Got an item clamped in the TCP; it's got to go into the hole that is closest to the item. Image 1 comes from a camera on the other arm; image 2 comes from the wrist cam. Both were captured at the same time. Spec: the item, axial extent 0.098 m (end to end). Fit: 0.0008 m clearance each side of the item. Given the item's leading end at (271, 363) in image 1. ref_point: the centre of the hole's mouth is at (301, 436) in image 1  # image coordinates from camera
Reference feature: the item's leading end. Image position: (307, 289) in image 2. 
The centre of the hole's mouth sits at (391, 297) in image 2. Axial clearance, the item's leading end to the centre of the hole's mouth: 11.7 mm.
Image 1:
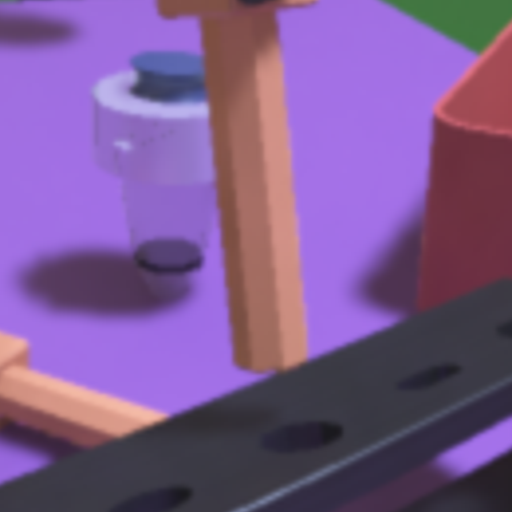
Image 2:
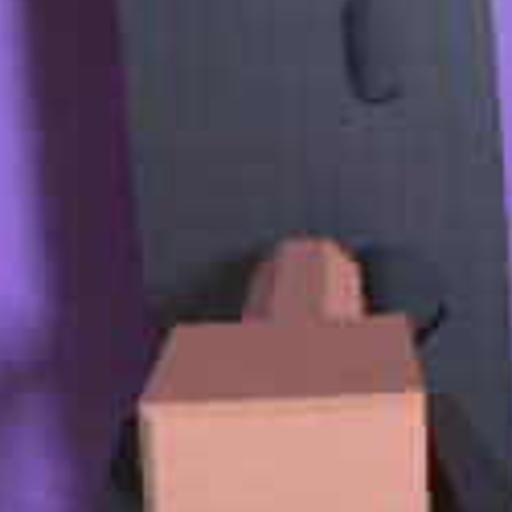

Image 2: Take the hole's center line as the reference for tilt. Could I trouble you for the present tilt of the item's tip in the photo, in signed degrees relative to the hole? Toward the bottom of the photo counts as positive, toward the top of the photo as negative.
+2.6°
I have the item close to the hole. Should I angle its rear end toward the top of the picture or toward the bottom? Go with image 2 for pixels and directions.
Bottom
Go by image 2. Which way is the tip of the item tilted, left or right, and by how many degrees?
Left, 2.4 degrees
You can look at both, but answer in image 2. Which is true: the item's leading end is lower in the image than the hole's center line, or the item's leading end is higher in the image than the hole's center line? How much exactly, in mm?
higher, 4 mm
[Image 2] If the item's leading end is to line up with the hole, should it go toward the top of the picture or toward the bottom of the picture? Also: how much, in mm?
down, 4 mm
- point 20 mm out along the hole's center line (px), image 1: (285, 335)
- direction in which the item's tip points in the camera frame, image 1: [0.10, 0.98, 0.15]
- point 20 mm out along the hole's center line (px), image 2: (390, 334)
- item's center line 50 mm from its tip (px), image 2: (300, 381)
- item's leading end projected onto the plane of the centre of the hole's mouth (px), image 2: (312, 270)
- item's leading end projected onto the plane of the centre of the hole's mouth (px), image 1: (280, 419)
